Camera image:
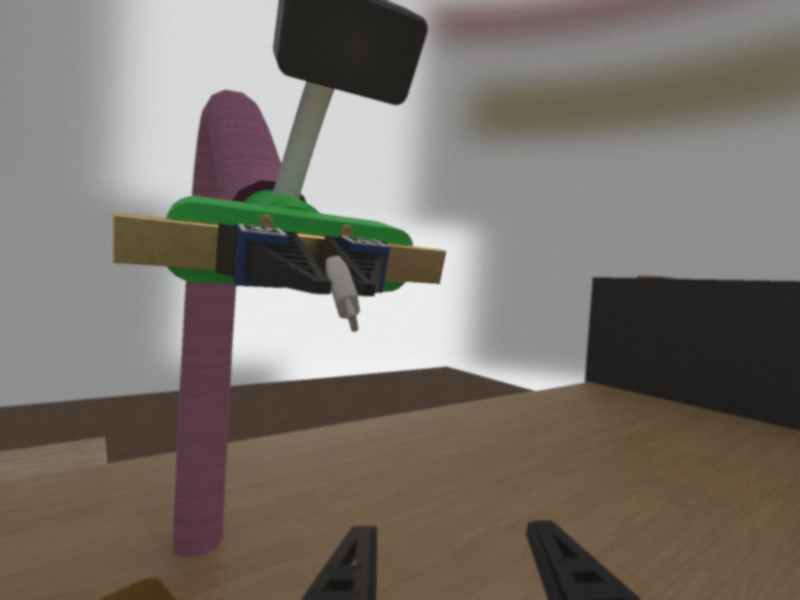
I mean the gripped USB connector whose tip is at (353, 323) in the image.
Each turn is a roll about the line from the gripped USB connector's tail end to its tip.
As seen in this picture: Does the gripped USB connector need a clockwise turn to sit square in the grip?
yes

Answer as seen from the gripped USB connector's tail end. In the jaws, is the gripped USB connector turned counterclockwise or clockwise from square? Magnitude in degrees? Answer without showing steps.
23.7° clockwise

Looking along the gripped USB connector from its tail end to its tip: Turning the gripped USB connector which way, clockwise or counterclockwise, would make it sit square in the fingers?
counterclockwise
